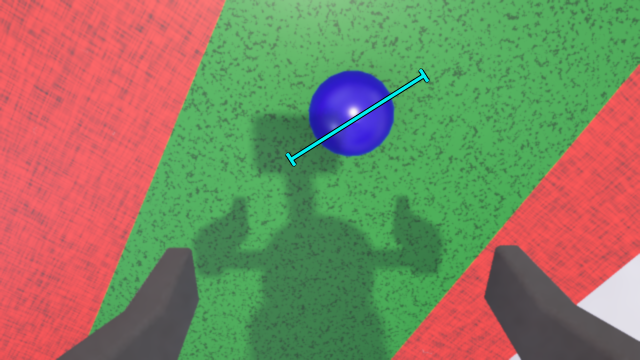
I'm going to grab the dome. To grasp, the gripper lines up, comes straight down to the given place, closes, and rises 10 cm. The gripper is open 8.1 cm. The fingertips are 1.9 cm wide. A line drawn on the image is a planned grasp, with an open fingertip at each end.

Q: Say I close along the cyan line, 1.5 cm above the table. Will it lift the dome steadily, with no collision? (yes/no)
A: no

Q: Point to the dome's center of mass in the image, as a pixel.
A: (352, 118)
